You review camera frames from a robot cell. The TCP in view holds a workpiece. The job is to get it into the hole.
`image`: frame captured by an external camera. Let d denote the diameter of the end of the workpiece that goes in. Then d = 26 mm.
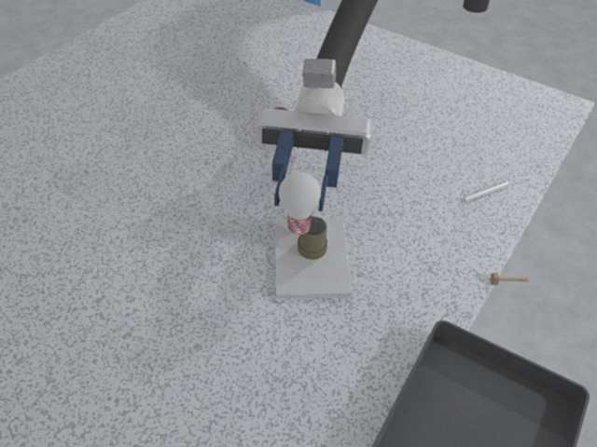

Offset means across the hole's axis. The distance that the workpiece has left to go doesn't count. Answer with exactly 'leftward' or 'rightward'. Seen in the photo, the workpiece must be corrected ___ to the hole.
rightward
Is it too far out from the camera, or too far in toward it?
Too far in toward the camera, 3 mm.
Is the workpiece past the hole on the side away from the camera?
No
